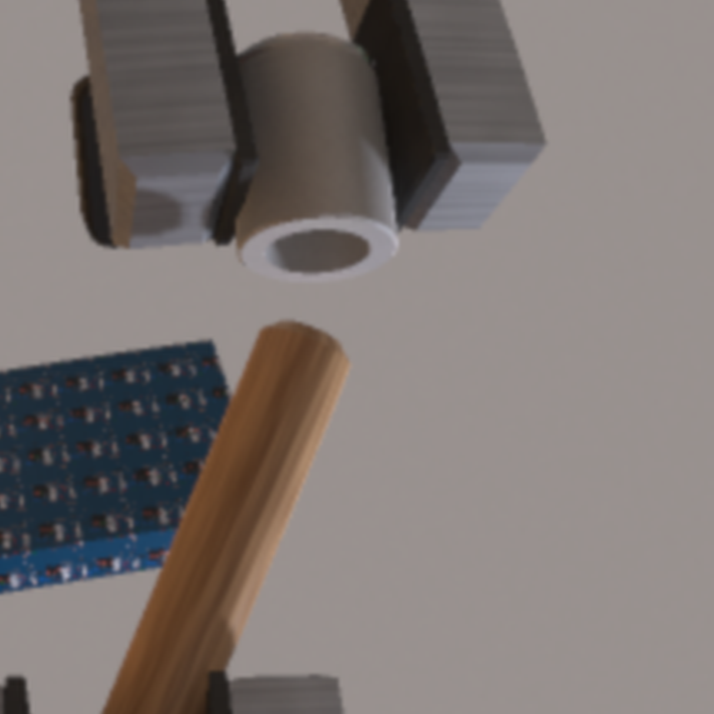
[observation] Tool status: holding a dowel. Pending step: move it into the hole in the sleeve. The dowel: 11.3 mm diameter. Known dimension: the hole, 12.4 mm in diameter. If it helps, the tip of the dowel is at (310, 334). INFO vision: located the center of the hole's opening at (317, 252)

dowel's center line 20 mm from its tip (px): (246, 492)
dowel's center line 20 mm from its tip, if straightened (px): (321, 502)
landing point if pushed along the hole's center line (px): (305, 265)
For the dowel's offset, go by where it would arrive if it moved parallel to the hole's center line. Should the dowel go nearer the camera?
Yes
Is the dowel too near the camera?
No
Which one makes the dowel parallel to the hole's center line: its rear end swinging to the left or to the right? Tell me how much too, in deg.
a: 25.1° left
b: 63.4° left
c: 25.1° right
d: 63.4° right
c
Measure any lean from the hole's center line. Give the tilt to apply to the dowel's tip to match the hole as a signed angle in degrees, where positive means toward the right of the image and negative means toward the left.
-25.1°
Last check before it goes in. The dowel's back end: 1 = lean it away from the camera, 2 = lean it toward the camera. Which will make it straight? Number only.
2
